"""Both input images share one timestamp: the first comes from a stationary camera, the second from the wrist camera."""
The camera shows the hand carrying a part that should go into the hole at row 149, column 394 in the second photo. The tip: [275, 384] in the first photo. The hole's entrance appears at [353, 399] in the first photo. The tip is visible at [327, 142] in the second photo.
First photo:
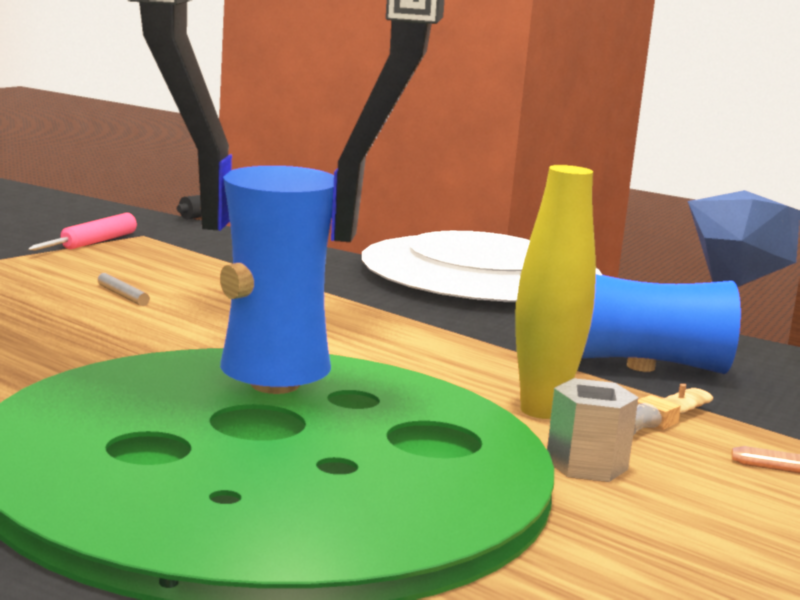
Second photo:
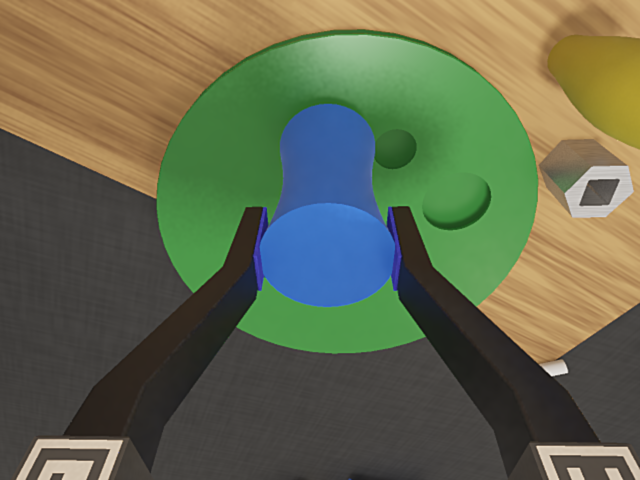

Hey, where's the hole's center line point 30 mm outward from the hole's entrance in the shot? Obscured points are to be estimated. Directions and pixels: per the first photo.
[359, 319]
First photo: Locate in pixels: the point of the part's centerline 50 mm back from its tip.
[279, 253]
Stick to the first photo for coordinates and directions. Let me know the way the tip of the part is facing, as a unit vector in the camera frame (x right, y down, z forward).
[-0.06, 0.95, 0.30]
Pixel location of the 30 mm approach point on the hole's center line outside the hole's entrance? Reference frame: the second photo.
[406, 183]
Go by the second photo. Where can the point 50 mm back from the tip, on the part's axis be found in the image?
[327, 207]
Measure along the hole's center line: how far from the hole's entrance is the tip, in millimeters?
1 mm
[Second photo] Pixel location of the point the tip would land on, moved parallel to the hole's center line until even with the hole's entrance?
[327, 142]
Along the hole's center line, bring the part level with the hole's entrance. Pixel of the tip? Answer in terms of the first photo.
[275, 385]
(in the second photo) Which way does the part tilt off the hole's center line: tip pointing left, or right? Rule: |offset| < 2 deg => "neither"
neither
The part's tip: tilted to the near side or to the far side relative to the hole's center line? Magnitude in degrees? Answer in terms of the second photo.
Near side, 2 deg
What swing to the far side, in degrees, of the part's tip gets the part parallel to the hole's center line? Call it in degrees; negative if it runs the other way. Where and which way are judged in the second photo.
2
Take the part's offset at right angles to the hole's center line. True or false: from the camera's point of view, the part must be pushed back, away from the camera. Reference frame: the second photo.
True
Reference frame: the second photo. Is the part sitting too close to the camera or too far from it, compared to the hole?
Too close
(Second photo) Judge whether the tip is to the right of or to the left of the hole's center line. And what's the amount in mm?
Left, 28 mm
